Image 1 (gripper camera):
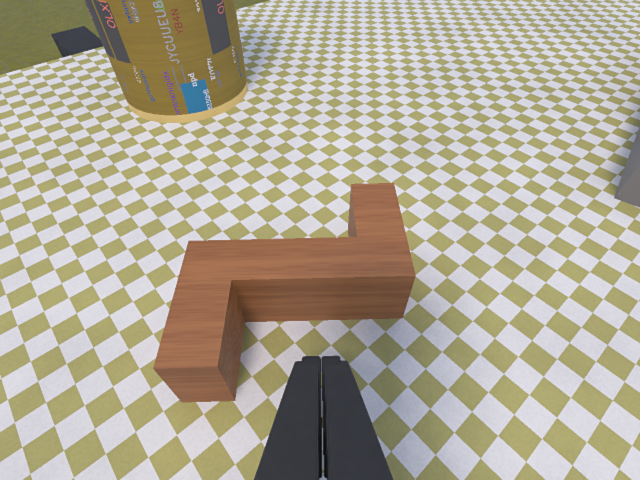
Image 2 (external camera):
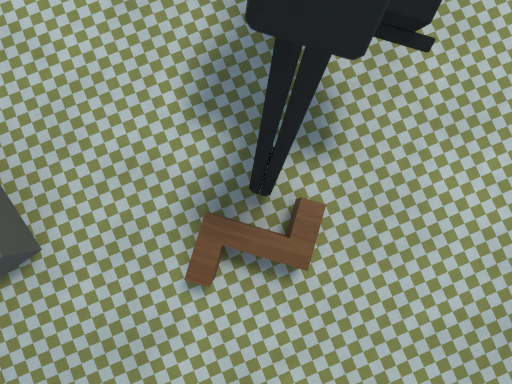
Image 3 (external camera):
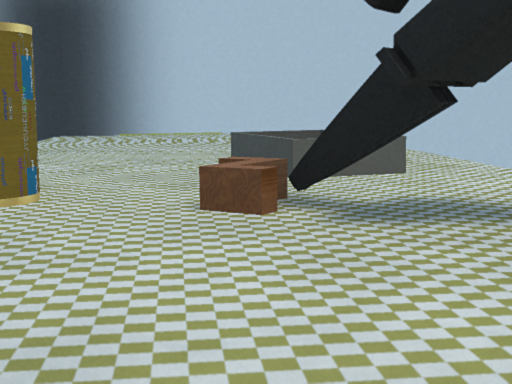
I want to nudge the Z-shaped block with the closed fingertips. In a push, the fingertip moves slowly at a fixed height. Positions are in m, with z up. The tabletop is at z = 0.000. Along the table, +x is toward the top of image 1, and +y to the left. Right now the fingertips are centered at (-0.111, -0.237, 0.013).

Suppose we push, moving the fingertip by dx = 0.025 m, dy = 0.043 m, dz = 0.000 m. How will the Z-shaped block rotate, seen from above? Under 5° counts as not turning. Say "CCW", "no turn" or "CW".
CW

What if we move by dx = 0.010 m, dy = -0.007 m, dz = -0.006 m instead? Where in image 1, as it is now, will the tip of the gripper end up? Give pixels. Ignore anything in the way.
(343, 349)
